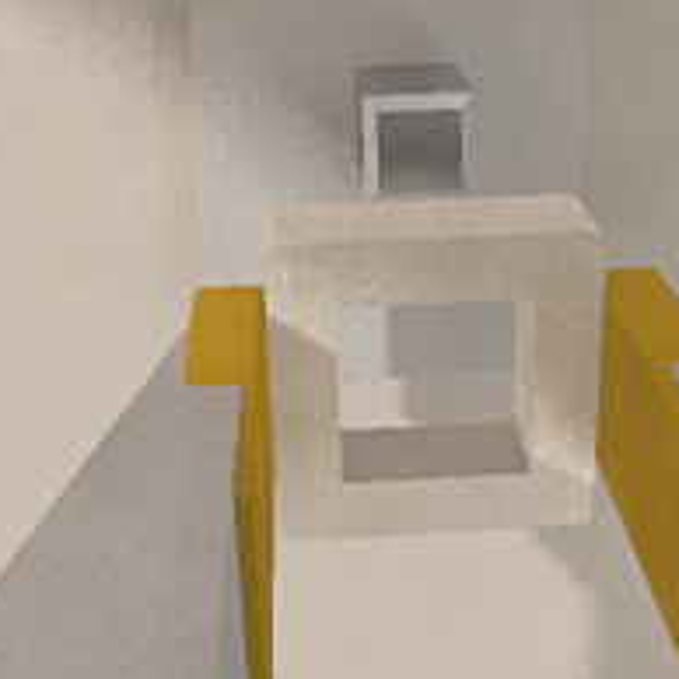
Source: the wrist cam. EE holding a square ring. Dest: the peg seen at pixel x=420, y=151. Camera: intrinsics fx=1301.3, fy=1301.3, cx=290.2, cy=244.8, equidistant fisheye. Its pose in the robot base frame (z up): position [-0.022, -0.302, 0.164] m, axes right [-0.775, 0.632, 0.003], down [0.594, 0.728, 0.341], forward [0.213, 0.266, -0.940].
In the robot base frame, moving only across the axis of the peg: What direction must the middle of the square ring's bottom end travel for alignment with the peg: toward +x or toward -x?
-x
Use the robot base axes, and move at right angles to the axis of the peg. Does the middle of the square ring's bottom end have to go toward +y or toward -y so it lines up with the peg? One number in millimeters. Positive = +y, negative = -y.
-14.4
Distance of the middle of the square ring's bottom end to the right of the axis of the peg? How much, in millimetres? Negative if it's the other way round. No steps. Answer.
-5.4
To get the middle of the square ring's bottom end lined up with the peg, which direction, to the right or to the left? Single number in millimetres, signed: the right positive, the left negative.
5.4
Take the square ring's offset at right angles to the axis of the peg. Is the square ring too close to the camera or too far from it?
Too far
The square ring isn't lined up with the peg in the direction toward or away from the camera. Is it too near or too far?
Too far
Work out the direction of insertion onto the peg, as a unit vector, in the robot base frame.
[0.00, 0.00, -1.00]
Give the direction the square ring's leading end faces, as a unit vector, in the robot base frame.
[0.00, 0.00, -1.00]
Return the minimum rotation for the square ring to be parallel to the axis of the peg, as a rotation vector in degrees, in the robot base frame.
[0, 0, 0]
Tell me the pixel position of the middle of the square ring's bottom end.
(425, 345)
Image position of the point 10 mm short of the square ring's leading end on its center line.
(435, 385)
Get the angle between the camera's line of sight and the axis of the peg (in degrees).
17
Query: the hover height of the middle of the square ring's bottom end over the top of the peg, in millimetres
12.0
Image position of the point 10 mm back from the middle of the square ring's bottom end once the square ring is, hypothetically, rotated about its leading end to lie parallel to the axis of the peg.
(435, 385)
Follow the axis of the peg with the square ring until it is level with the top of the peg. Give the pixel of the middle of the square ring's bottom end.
(415, 303)
